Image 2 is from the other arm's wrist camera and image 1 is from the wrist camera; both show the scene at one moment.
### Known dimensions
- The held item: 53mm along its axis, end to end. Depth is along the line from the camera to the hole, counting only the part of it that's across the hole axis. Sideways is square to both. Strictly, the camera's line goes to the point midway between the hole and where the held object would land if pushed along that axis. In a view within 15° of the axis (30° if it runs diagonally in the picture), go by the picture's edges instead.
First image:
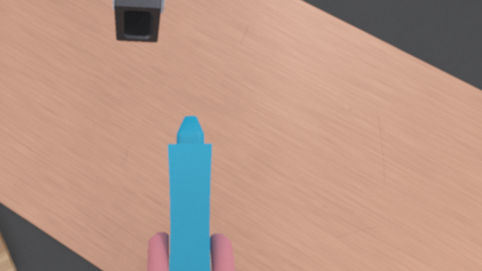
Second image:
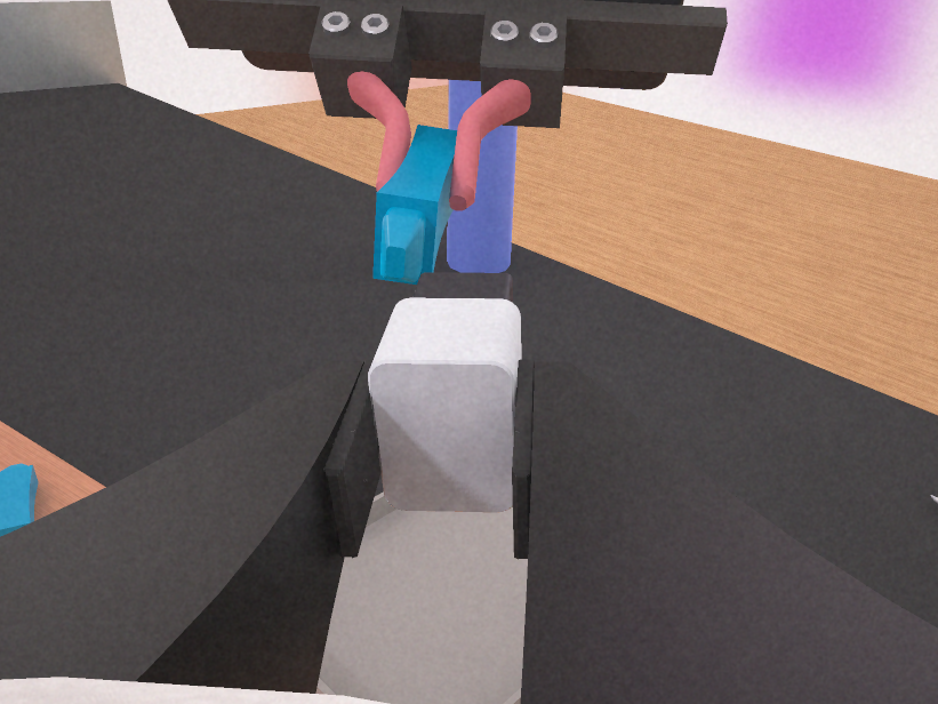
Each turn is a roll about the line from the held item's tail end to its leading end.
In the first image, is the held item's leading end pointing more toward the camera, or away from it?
away

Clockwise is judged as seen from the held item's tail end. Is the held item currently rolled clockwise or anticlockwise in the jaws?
anticlockwise

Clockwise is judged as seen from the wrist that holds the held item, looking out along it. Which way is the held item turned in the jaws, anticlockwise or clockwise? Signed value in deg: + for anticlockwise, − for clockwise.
6
